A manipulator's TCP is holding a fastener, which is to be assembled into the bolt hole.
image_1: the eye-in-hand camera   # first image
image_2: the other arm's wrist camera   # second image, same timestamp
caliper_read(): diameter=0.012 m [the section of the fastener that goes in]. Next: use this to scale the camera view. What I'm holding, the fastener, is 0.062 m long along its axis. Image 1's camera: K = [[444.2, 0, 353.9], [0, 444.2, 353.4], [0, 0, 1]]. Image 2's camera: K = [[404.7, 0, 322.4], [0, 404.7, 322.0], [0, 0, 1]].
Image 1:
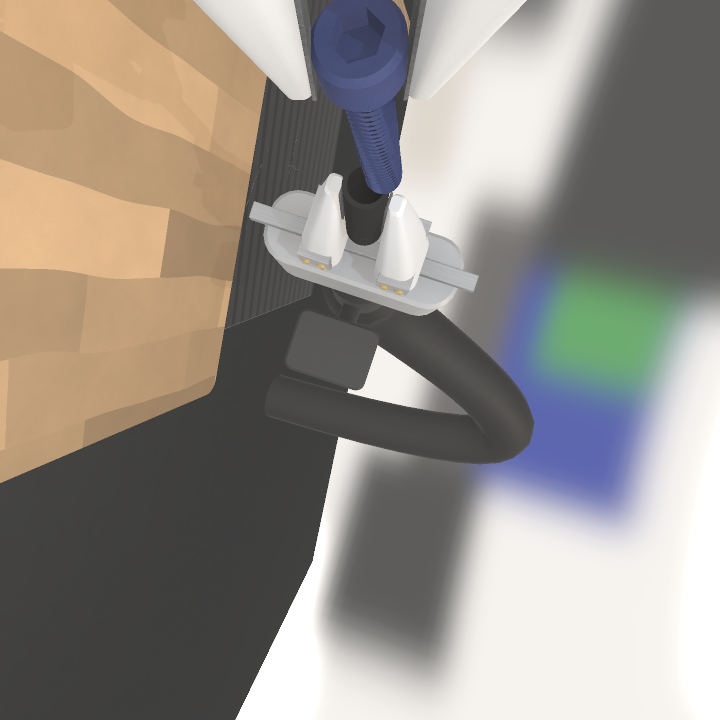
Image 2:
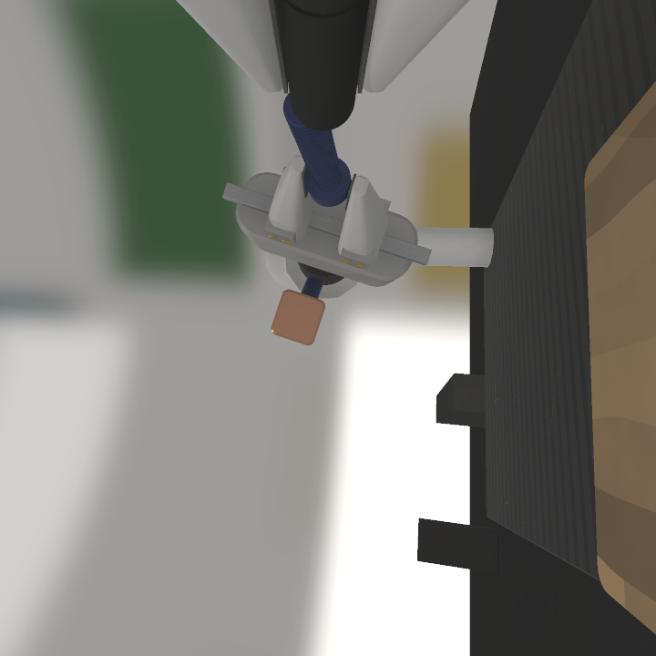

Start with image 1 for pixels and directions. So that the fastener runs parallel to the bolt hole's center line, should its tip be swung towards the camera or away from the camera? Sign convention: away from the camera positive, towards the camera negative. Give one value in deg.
1
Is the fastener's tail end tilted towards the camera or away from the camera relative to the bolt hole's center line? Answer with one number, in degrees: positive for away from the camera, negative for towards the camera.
1
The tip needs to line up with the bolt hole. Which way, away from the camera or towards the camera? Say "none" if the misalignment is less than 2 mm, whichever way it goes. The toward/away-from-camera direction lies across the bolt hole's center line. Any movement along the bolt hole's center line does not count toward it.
none
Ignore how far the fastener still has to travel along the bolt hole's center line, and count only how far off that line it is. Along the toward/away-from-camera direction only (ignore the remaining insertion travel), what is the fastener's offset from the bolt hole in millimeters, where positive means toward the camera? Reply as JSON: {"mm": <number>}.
{"mm": -1}
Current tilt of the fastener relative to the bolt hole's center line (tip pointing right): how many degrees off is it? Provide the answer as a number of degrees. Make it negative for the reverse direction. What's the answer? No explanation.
8
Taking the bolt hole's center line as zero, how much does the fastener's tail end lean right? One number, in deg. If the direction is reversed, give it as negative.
-8
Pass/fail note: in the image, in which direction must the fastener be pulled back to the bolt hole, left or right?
Left
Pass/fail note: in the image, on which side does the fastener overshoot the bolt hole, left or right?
Right
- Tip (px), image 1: [384, 176]
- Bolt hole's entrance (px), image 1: [366, 185]
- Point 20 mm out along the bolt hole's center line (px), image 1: [367, 159]
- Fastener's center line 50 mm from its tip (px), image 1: [365, 78]
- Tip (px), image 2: [303, 105]
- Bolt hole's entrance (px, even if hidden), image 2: [322, 99]
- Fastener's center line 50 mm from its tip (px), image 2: [326, 175]
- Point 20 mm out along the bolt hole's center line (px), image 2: [322, 134]
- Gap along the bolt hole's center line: 7 mm
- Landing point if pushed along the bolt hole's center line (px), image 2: [302, 91]
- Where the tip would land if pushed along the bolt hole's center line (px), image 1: [382, 184]
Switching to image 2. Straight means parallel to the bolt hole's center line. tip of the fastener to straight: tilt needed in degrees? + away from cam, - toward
-2°
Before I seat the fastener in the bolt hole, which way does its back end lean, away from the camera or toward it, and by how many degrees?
Toward the camera, by 2 degrees.
